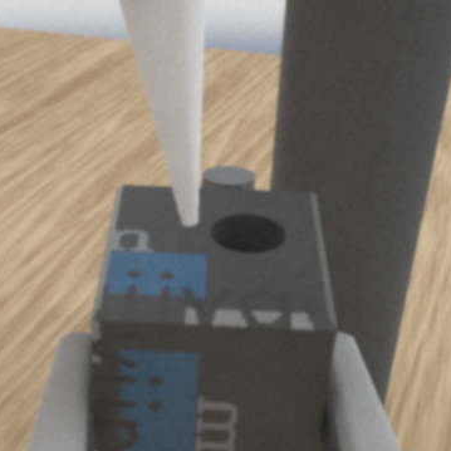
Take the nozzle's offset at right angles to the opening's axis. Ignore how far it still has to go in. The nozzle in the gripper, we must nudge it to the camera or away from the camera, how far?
Away from the camera, 8 mm.
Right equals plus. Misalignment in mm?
-9 mm
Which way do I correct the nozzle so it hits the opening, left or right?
right
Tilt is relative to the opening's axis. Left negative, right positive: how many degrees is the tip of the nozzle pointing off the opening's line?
8°
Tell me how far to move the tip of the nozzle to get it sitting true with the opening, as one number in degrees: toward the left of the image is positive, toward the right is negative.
8°
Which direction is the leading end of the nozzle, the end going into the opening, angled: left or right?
right
